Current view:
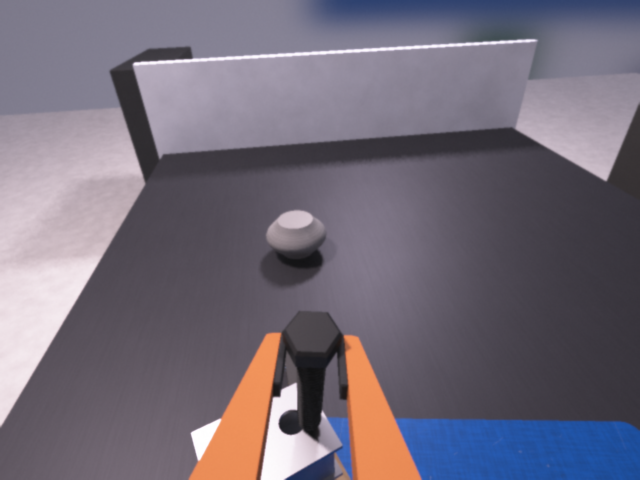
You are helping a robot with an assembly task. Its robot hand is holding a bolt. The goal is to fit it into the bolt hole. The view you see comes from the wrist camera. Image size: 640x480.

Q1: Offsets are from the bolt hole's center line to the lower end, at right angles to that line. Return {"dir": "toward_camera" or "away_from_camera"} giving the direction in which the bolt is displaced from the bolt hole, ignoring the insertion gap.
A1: {"dir": "toward_camera"}

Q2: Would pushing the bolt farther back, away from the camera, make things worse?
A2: No

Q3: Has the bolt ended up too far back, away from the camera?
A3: No

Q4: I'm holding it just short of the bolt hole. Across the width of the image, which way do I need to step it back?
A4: To the left.

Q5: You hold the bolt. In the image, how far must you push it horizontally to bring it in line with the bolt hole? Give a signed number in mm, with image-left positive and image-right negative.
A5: +9 mm

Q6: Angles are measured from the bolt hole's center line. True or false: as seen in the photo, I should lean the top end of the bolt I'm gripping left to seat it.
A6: True

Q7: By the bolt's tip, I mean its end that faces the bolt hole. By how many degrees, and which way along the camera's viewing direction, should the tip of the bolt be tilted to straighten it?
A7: 9.7° toward the camera

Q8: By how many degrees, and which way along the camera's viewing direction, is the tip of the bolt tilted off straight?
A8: 9.7° away from the camera
